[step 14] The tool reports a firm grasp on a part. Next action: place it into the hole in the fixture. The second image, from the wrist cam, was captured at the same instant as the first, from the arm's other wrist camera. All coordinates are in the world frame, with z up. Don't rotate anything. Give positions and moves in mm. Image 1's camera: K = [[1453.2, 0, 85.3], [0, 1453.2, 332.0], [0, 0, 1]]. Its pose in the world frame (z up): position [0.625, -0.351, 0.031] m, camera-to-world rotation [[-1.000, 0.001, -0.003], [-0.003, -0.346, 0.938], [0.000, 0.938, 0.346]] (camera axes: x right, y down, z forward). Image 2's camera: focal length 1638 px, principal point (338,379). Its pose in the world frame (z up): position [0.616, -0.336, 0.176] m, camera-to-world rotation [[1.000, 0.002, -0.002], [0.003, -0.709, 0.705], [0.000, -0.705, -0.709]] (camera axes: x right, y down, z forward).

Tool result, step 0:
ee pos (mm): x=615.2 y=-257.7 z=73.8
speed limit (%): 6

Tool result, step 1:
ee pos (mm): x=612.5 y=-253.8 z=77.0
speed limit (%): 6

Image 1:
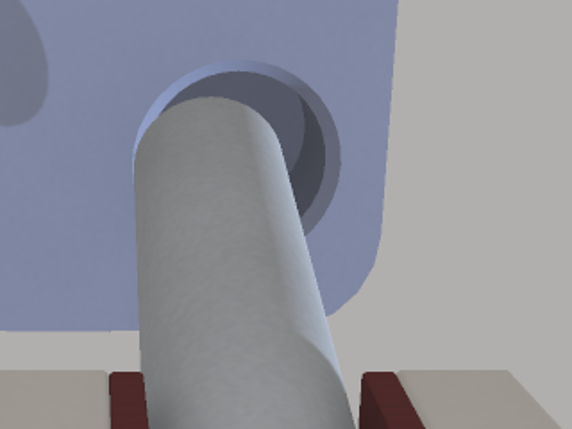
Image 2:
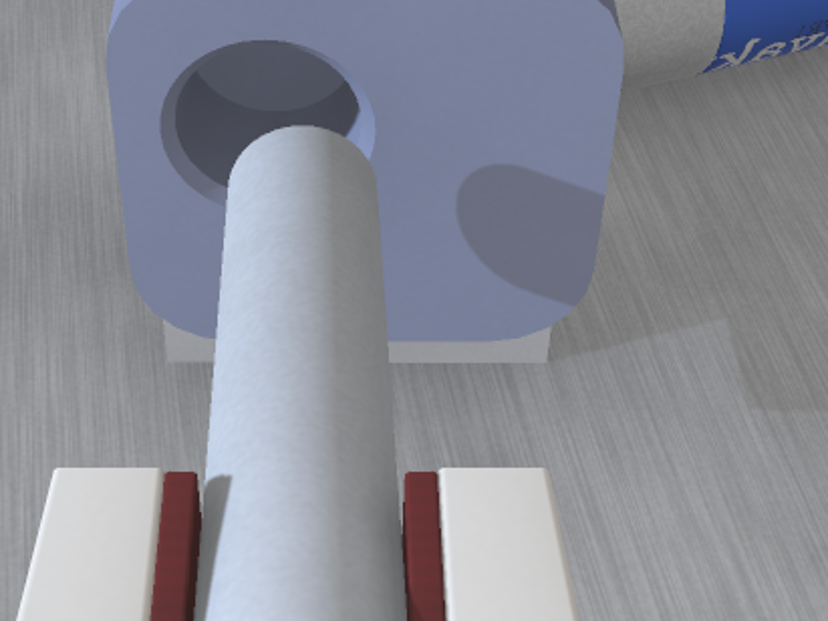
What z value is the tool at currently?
77.0

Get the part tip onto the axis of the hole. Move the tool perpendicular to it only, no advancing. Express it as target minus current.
x=-3.9 y=0.0 z=1.7

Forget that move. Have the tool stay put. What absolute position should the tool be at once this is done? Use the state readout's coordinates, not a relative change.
x=612.5 y=-253.8 z=77.0

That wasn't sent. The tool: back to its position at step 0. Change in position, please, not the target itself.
x=2.7 y=-3.9 z=-3.2
